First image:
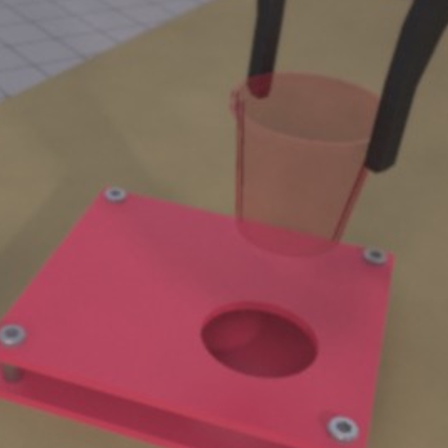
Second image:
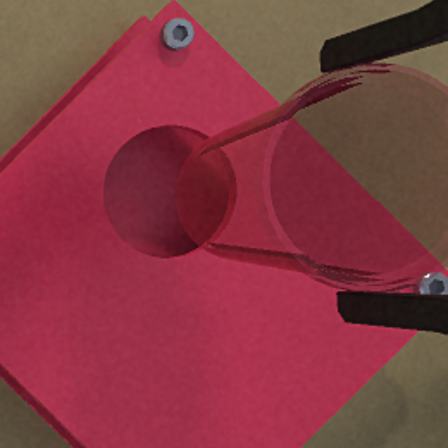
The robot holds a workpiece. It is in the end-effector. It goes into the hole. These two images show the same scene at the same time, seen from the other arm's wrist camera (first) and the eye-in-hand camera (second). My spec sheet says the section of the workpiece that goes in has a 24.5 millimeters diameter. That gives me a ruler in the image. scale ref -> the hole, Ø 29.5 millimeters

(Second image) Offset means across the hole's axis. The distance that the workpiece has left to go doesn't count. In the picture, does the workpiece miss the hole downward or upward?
It misses downward in the picture.
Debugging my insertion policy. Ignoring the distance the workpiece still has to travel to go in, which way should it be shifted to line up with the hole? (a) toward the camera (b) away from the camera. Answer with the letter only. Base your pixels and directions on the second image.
b
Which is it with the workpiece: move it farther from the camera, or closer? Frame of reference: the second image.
Move it farther from the camera, 4.3 mm.
